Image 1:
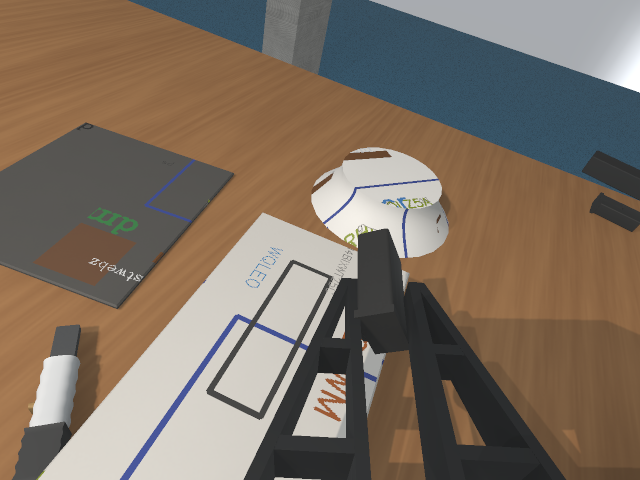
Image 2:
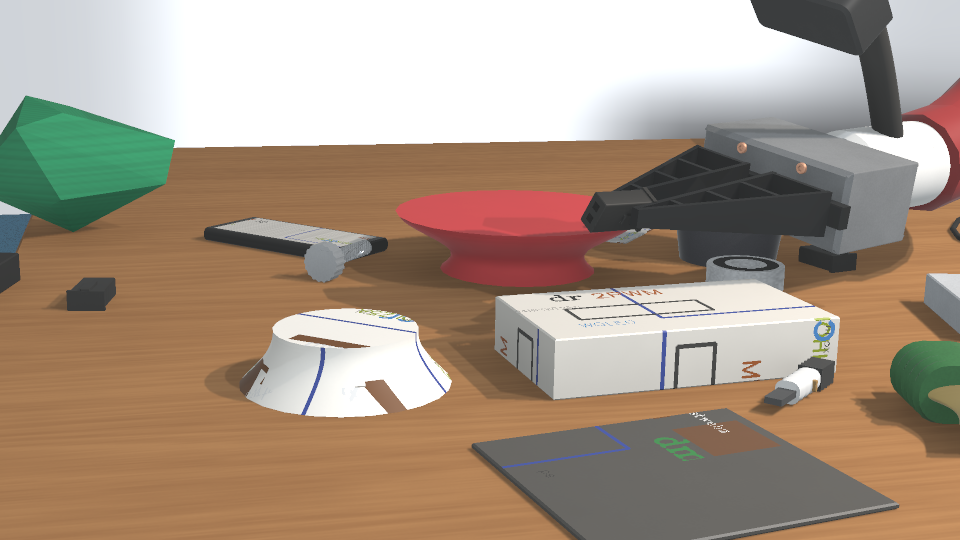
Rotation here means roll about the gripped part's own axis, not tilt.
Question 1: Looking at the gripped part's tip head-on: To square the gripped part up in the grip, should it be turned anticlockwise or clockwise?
anticlockwise
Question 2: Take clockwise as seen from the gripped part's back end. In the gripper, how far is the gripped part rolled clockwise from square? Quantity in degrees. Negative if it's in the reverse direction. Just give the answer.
-25
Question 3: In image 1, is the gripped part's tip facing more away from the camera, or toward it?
away
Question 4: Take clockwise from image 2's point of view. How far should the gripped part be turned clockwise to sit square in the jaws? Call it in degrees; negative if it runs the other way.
-25
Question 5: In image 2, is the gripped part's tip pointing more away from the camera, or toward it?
toward
